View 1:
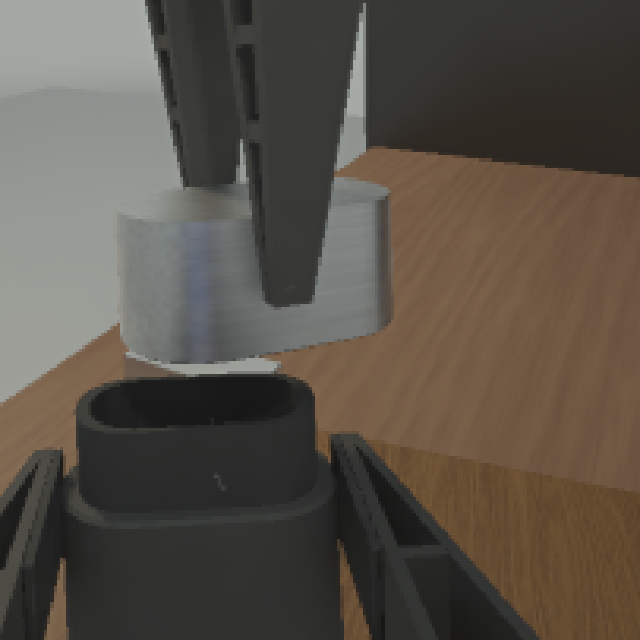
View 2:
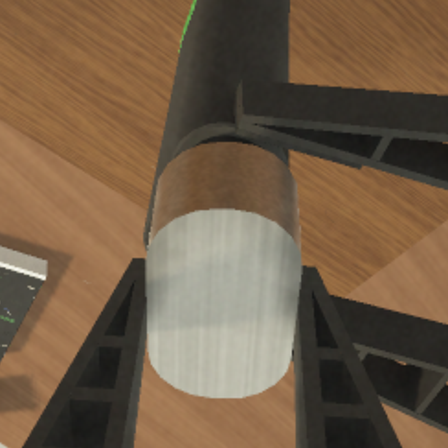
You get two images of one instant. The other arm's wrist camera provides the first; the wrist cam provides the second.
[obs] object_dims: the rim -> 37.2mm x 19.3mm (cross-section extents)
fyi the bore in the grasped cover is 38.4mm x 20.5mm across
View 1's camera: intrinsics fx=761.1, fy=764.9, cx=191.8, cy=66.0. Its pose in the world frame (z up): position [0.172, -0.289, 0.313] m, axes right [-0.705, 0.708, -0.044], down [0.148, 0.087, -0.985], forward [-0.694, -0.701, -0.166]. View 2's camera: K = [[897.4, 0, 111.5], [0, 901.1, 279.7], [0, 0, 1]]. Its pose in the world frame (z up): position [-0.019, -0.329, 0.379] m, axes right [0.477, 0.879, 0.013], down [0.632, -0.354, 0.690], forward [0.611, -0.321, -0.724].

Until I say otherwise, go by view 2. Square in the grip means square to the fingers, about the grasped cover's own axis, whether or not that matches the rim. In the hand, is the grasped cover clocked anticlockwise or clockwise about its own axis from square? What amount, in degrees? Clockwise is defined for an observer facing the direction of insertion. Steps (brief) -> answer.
Across its leading end, its midline runs from (156, 238) to (293, 244)
Square in the fingers, that would run from (156, 238) to (293, 244)
So it's rolled about 0°
Answer: 0 deg

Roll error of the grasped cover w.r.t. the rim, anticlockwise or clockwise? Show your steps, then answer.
Across its leading end, its midline runs from (156, 238) to (293, 244)
Matched to the rim, that would run from (159, 221) to (288, 260)
So it's rolled about 18° anticlockwise
Answer: Anticlockwise

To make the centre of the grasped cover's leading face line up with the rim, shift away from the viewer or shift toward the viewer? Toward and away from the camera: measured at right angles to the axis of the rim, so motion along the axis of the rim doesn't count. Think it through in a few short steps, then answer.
View 2: leading end at (224, 241), rim at (209, 243)
View 1: leading end at (258, 321), rim at (194, 399)
Let g be the gap along the axis, d the offset away from view 2's camera, and s the offset to the right in view 2
s ≈ 2.9 mm
In view 2 it looks -0.7 mm out along the axis: 0.62 g + 0.78 d - 0.01 s = -0.7
In view 1 it looks 10.6 mm out along the axis: 0.92 g - 0.11 d - 0.38 s = 10.6
Solving: g = 11.5 mm, d = -10.0 mm
Answer: Away
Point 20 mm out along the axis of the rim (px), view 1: (189, 270)
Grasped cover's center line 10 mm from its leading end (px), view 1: (255, 257)
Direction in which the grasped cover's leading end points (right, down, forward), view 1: [0.04, 1.00, 0.02]
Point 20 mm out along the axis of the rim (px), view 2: (201, 309)
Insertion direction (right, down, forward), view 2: [0.15, -0.65, 0.75]
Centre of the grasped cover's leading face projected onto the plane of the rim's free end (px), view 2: (227, 204)
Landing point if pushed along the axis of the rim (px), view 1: (261, 396)

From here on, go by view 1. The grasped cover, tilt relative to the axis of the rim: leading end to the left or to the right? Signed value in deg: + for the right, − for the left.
0
